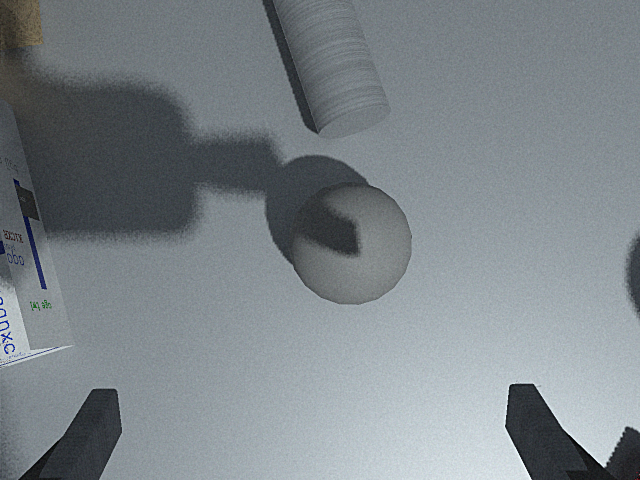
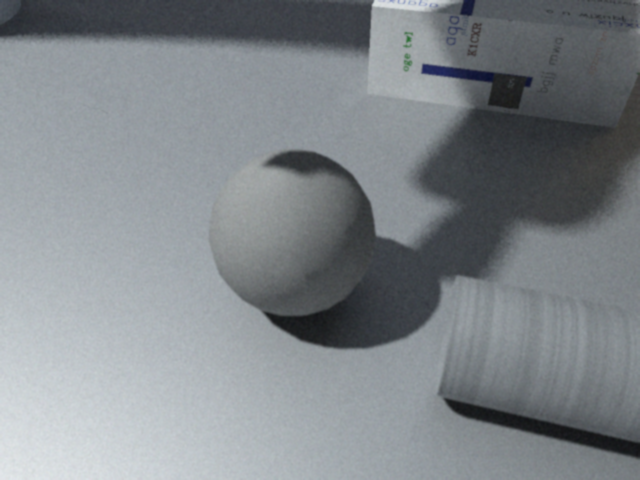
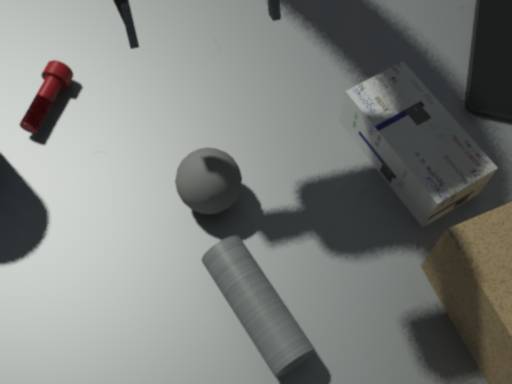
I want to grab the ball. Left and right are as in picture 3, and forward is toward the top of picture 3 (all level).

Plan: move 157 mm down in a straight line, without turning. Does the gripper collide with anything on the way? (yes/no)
yes
